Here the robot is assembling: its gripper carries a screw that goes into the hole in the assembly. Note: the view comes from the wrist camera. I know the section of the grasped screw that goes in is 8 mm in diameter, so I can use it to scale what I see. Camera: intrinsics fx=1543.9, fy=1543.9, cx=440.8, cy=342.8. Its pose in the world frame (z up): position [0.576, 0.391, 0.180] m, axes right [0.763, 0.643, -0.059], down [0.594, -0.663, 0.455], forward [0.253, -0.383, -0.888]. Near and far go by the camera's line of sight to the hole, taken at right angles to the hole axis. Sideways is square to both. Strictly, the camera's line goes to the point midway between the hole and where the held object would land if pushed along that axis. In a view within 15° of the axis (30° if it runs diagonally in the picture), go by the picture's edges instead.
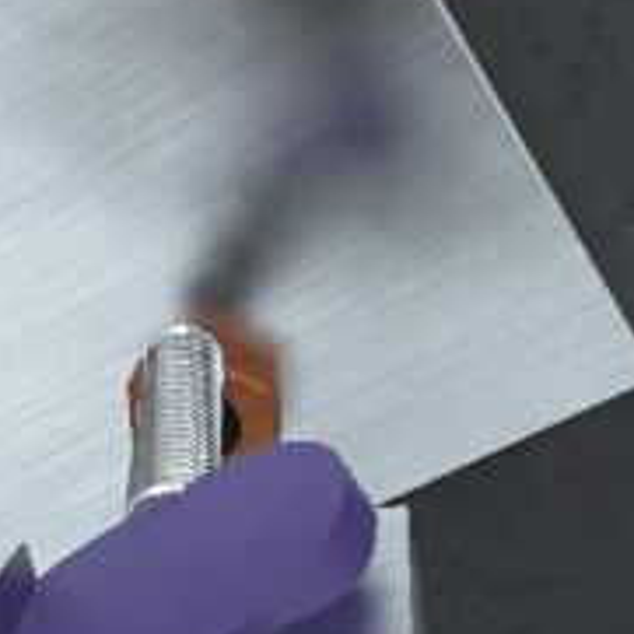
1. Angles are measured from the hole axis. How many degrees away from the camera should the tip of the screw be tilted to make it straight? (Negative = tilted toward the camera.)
-6.1°
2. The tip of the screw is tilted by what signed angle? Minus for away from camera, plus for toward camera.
-6.1°
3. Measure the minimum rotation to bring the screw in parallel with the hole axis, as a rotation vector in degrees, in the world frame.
[8, -6, 0]
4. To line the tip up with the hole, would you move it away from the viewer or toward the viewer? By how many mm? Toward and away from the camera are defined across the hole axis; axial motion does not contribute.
away, 7.0 mm
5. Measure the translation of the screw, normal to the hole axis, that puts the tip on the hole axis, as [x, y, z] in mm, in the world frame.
[5.8, -5.6, 0.0]
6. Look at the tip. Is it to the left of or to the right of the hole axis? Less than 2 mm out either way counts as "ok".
left
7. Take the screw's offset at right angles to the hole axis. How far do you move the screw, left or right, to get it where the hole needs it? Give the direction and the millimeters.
3.9 mm right
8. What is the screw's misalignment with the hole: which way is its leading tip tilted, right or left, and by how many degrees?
Left, 8.0 degrees
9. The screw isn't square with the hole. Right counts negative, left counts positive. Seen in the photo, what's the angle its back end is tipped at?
-8.0°
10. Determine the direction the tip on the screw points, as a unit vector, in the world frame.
[-0.10, -0.14, -0.98]
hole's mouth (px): (199, 425)
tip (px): (184, 360)
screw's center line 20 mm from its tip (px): (176, 455)
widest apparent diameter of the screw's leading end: 77 px
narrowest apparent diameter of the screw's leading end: 68 px
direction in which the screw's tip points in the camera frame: [-0.11, -0.42, 0.90]
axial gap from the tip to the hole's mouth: 0.8 mm
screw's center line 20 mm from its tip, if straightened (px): (138, 464)
